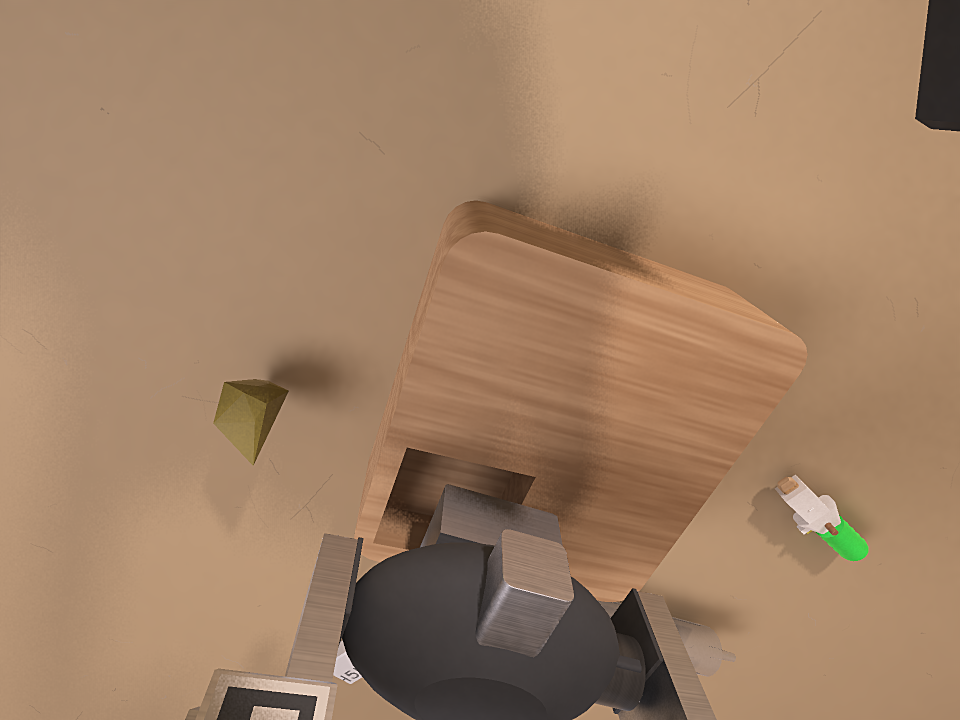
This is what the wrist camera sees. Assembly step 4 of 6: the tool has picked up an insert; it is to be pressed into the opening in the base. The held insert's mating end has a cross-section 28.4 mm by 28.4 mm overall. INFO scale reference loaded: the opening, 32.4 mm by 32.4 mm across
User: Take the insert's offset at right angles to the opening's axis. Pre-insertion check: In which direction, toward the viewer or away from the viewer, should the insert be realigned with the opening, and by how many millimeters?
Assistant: Toward the viewer, 6.8 mm
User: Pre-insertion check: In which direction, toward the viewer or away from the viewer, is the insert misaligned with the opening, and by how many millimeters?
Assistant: Away from the viewer, 6.8 mm
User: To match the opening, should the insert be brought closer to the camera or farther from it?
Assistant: Closer
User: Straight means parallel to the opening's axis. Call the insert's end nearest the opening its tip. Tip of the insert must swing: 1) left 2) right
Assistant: 1
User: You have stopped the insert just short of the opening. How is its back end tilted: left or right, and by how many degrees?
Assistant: Left, 4°
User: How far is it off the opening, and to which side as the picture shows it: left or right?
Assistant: 7.2 mm to the right
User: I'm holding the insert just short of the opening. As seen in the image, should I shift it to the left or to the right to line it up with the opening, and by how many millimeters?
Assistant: To the left, 7.2 mm
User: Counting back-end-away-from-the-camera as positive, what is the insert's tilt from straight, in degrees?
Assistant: -3 degrees
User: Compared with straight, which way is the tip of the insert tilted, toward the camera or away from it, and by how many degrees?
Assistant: Away from the camera, 3°
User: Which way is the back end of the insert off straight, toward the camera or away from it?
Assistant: Toward the camera, by 3°.
